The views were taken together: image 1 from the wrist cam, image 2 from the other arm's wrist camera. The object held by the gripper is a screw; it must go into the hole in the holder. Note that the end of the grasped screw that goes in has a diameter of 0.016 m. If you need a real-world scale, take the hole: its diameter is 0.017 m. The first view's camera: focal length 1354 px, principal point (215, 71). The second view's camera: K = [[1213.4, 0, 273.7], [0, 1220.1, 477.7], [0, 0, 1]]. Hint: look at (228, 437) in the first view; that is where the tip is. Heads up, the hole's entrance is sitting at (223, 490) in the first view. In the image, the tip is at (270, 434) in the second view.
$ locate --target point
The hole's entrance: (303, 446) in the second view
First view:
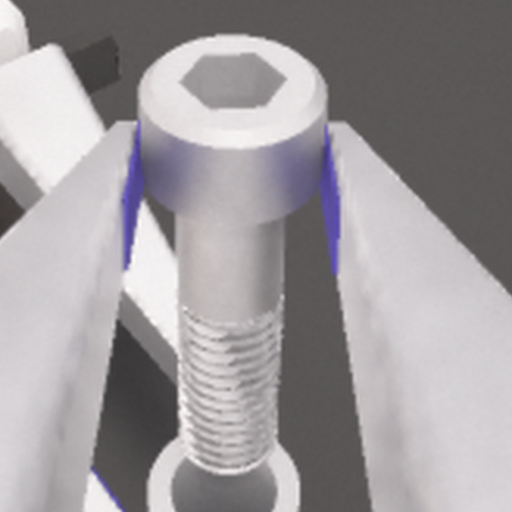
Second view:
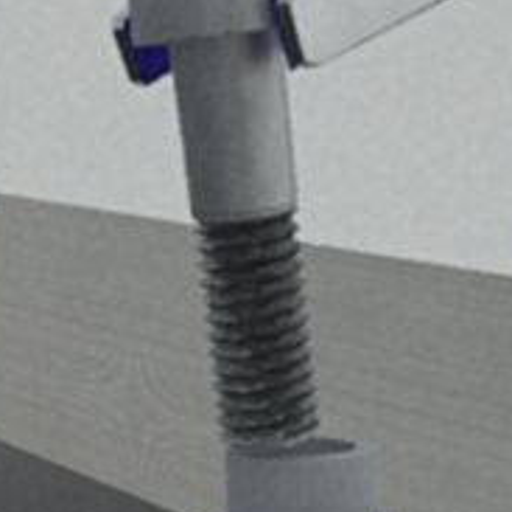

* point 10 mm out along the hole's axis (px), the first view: (224, 457)
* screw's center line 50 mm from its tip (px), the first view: (231, 202)
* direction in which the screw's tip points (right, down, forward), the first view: [0.00, 0.82, 0.57]
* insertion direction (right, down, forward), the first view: [0.00, 0.71, 0.70]
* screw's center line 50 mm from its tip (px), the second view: (230, 85)
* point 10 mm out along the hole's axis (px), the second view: (302, 382)
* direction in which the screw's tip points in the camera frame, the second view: [0.11, 0.94, 0.32]
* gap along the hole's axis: 3 mm
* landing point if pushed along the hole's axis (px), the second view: (270, 453)
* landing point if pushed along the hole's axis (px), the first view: (227, 446)

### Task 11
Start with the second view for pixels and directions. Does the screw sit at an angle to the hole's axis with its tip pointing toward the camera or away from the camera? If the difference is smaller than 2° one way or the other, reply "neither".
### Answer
away

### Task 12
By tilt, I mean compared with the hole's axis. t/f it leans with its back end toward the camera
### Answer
true

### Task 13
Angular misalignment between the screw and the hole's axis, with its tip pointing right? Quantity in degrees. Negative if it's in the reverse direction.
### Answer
6

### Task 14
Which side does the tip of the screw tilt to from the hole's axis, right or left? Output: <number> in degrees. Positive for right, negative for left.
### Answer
6

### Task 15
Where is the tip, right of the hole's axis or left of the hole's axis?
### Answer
left

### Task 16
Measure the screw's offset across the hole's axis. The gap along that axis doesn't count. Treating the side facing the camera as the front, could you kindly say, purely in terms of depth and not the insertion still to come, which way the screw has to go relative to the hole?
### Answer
Toward the back

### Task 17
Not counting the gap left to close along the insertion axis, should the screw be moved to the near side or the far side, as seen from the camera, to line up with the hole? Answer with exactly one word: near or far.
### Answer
far
